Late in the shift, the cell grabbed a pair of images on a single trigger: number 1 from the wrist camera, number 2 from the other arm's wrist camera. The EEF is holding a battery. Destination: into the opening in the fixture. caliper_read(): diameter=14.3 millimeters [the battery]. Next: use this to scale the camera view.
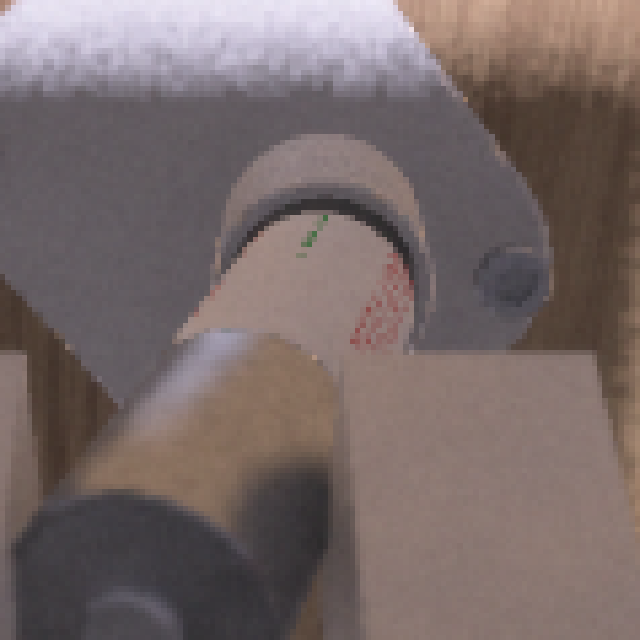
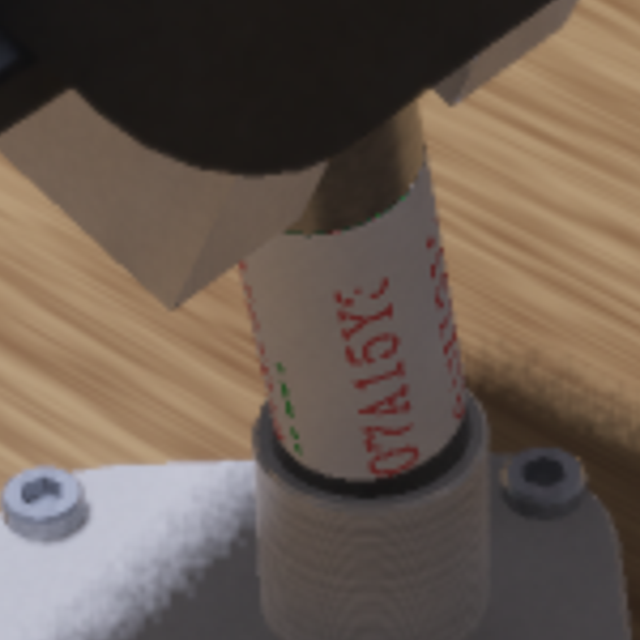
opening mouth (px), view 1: x=322, y=293
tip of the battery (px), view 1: x=321, y=304
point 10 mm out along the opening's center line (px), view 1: x=322, y=335
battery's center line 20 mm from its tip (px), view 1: x=266, y=400
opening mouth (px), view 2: x=369, y=429
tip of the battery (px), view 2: x=369, y=406
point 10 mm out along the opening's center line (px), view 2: x=366, y=325
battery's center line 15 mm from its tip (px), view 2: x=343, y=271
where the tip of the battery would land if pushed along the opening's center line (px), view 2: x=370, y=430
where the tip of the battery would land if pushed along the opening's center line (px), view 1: x=321, y=294

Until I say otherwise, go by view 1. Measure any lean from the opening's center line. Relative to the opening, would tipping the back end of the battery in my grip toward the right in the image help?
Yes

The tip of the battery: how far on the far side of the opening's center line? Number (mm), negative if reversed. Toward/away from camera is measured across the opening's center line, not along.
+0.1

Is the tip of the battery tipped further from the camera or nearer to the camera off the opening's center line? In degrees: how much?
0.2 degrees nearer

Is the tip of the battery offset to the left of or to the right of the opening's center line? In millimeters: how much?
0.1 mm left
